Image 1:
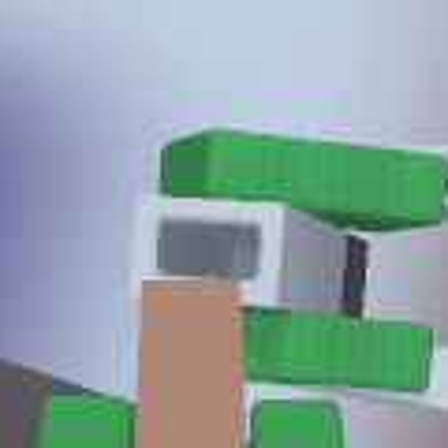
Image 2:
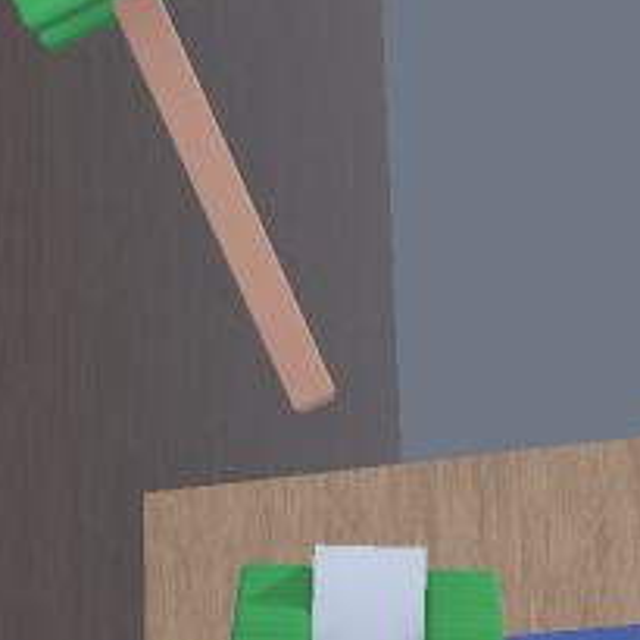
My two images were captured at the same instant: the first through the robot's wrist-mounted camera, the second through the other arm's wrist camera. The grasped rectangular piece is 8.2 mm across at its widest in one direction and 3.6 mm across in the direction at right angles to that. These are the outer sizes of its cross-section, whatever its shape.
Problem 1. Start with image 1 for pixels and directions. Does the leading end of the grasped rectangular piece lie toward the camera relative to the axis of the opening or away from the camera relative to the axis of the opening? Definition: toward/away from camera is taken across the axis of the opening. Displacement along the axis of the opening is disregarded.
toward
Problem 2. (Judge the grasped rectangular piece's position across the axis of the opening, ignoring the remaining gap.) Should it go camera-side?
No.
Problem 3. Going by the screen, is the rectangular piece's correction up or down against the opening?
The correction is up on the screen.
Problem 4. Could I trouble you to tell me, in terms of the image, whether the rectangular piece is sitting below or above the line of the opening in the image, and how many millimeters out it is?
Below, 4.2 mm
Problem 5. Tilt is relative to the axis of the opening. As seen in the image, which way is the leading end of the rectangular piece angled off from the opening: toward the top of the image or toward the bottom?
top
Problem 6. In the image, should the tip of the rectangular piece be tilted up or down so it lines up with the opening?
down
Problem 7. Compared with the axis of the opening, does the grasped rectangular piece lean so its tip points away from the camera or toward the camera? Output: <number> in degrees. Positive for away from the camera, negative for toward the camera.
23
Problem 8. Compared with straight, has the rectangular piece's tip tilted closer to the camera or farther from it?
Farther from the camera.
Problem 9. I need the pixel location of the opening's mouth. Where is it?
(206,250)
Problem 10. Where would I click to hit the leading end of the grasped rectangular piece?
(190,297)
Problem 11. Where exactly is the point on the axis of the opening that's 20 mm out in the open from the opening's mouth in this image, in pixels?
(140,227)
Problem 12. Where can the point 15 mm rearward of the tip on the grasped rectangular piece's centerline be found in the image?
(190,374)
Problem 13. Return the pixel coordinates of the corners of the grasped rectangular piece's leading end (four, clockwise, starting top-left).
(146,280), (236,282), (235,314), (145,313)
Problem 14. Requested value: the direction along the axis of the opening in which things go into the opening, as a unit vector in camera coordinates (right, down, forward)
[0.30, -0.07, 0.95]
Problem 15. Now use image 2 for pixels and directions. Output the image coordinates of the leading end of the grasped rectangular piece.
(315,402)
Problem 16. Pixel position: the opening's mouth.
(369,558)
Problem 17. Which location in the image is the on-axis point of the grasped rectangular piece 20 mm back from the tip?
(213,173)
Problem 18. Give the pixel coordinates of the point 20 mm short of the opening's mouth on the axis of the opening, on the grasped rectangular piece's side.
(377,319)
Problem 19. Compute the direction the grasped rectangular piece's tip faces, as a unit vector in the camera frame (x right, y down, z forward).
[0.42, 0.88, 0.22]
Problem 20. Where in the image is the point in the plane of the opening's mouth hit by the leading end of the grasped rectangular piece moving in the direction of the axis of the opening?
(310,552)
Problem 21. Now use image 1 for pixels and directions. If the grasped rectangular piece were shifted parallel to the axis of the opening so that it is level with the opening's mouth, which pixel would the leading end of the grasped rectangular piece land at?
(228,307)
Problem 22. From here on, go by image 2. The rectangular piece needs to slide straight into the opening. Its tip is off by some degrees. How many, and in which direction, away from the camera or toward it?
18 degrees, away from the camera.
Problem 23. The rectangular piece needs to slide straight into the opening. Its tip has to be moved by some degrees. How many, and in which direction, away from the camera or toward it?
18 degrees, toward the camera.
